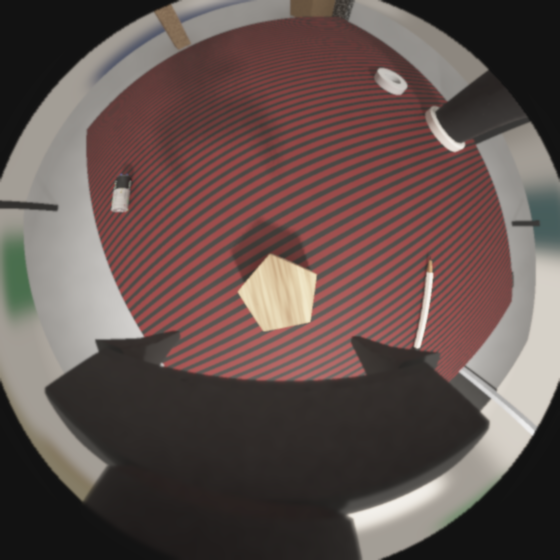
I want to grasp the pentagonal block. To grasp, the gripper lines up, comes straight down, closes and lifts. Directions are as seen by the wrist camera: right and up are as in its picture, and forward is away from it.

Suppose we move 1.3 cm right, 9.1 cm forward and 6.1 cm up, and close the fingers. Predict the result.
A finger catches its edge, and pushes it aside.

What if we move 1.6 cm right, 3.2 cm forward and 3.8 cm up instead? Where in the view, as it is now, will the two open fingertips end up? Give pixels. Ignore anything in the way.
[220, 270] and [356, 272]

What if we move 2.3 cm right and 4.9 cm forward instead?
[236, 319] and [355, 319]

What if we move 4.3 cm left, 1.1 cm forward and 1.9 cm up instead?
[138, 297] and [272, 304]

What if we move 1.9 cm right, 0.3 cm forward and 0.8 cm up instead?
[210, 321] and [379, 321]
